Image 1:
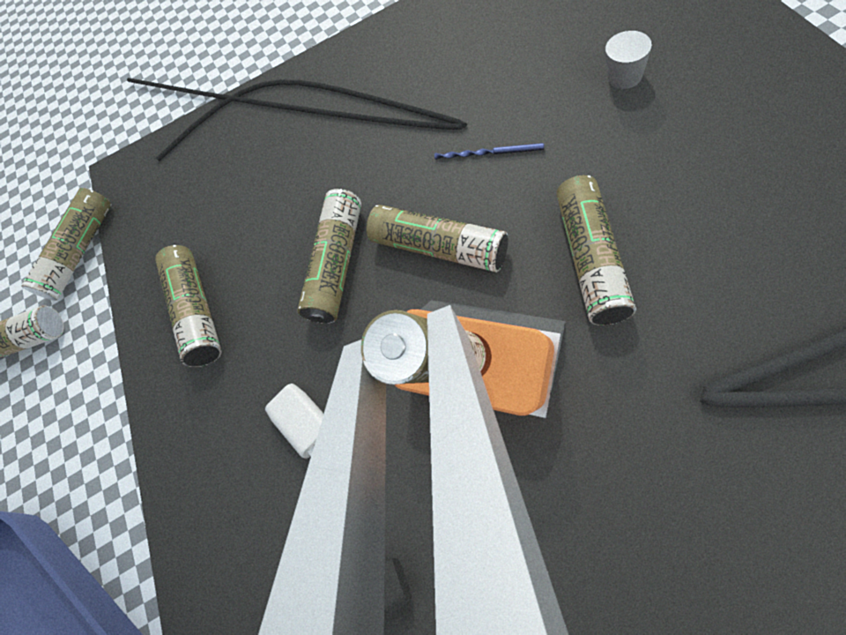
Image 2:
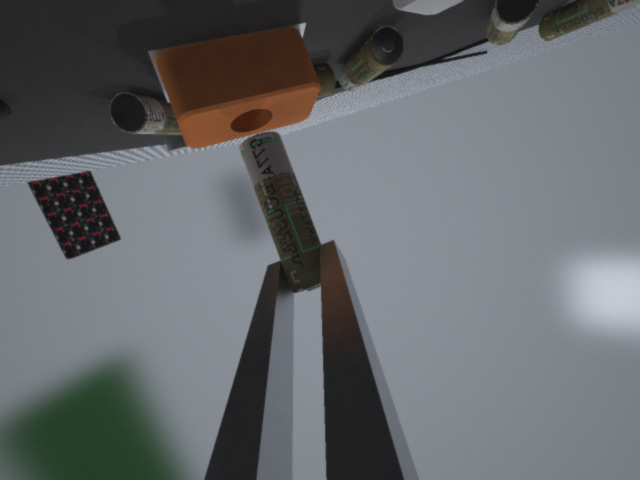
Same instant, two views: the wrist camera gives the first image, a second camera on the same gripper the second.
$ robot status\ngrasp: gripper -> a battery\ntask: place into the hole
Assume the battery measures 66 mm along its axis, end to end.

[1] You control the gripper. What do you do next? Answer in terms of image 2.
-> It's lined up and straight, so guide it straight in.

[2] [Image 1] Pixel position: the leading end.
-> (460, 355)

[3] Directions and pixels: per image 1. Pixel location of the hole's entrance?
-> (467, 356)

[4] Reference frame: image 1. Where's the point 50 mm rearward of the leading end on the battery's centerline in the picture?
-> (414, 349)

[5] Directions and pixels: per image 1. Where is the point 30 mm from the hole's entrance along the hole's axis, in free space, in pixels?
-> (444, 353)

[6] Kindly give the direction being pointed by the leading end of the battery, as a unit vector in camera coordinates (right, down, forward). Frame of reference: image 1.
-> [0.31, 0.10, 0.95]

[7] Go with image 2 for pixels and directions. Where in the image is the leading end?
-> (259, 141)

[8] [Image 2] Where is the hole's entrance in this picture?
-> (251, 121)

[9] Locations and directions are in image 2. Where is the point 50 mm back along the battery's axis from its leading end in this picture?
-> (300, 252)

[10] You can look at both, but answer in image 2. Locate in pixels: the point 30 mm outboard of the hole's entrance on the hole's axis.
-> (276, 186)

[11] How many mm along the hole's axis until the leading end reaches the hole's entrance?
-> 9.5 mm

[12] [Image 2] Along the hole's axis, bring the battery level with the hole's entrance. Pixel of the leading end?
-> (251, 121)

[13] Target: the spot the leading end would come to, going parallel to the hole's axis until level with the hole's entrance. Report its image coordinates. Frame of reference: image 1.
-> (466, 356)
